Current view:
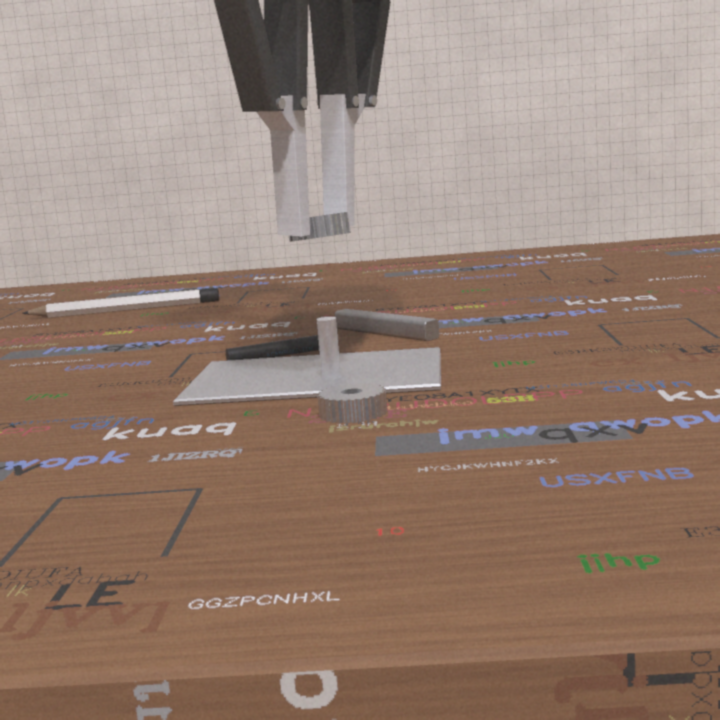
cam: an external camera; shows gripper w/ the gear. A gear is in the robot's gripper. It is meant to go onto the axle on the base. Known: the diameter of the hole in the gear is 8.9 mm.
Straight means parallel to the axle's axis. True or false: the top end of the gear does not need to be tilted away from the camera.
True

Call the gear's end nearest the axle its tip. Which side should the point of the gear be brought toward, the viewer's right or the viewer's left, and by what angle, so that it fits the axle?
The viewer's left, 4°
